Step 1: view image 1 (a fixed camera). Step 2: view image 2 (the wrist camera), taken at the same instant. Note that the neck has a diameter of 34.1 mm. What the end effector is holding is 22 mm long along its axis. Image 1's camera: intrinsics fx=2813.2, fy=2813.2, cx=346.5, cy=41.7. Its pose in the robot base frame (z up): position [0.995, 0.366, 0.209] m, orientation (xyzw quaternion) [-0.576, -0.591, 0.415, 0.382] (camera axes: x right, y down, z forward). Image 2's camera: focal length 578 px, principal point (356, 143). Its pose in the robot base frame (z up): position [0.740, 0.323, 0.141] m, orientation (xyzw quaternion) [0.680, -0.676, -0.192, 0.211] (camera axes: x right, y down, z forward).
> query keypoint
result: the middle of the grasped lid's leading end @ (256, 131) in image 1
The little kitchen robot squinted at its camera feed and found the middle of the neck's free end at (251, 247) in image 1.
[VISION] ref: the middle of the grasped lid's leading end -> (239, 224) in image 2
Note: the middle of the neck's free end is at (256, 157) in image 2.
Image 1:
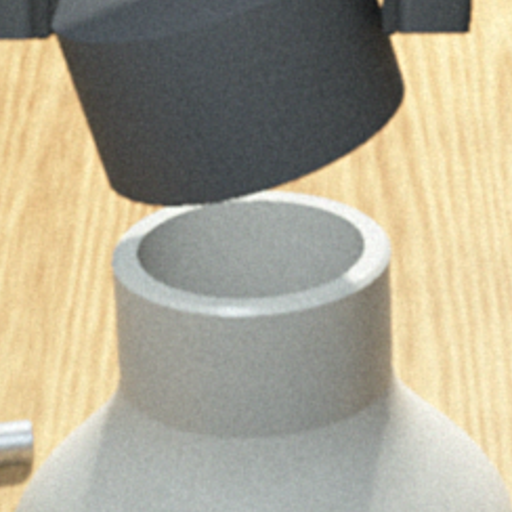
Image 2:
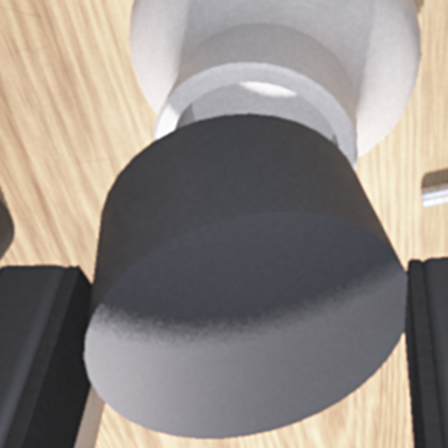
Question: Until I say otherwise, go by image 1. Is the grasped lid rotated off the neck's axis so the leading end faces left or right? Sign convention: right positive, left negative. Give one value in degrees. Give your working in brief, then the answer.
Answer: Leading end at (256, 131)
10 mm back along its center line: (231, 57)
If it were straight, that would be at (253, 54)
The difference has a component of 21.7 px left
At about 8.36 px/mm, that's 21.7 / 8.36 = 2.6 mm
Its tail end leans asin(2.6 / 10) = 15° that way, so its leading end points right
Final answer: 15
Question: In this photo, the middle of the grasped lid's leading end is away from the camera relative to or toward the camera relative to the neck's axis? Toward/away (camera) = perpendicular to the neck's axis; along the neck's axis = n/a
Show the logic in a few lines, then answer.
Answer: Image 1: leading end at (256, 131), neck at (251, 247)
Image 2: leading end at (239, 224), neck at (256, 157)
Let g be the gap along the axis, d the offset away from image 1's camera, and s the offset to the right in image 1
s ≈ 1.2 mm
In image 1 it looks 13.9 mm out along the axis: 0.9 g + 0.43 d = 13.9
In image 2 it looks 10.4 mm out along the axis: 0.58 g + 0.77 d + 0.27 s = 10.4
Solving: g = 14.4 mm, d = 2.3 mm
Final answer: Away
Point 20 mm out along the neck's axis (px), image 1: (244, 95)
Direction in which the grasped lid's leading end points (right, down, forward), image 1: [0.28, 0.89, 0.35]
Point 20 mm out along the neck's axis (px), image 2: (238, 238)
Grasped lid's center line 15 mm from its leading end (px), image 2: (253, 298)
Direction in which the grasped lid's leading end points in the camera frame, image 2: [-0.28, -0.52, 0.81]
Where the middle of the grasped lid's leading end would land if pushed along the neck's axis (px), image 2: (251, 168)
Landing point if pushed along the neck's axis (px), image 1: (260, 239)
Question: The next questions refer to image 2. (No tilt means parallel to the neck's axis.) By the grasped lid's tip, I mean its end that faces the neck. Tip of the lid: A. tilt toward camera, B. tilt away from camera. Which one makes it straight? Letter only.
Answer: A
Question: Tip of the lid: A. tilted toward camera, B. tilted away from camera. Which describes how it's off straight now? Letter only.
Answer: B
